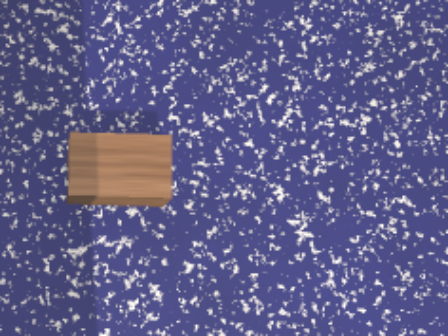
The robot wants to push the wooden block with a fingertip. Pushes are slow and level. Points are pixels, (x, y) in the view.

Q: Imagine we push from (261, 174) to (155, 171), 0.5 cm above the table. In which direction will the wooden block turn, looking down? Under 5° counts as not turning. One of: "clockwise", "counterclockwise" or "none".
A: none
